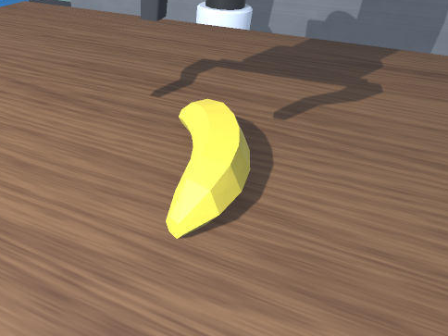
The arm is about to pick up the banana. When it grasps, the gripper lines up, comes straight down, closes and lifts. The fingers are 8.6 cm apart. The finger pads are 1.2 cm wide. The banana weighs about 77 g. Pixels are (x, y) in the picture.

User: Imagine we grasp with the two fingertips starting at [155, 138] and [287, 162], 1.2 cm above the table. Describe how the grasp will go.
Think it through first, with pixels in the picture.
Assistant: Way in: clear.
The fingers overlap it by 1.9 cm from their tips.
Width at the pads: 3.8 cm
Once gripped, the pads press on it about 10° from head-on.
Weight: about 77 g
Center of mass: [212, 149], 0.6 cm horizontally from the middle of where it's gripped
The pads can hold that.
Answer: It's held firmly, and lifts cleanly.
